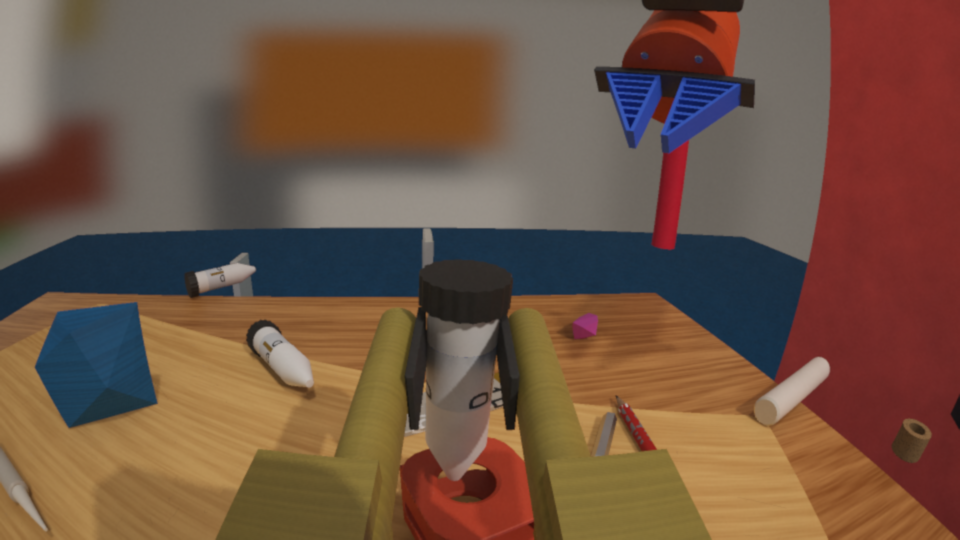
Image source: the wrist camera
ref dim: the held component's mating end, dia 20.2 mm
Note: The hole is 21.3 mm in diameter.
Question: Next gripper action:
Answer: Shift the held component 4.6 mm to the right and 0.6 mm toward the viewer. Then guide it straight in.
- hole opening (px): (467, 479)
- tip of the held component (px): (454, 475)
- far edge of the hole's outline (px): (467, 460)
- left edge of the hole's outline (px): (436, 478)
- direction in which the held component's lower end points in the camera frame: [-0.07, 0.94, 0.33]
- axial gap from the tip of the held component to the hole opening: 1.2 mm
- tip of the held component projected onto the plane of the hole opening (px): (454, 478)
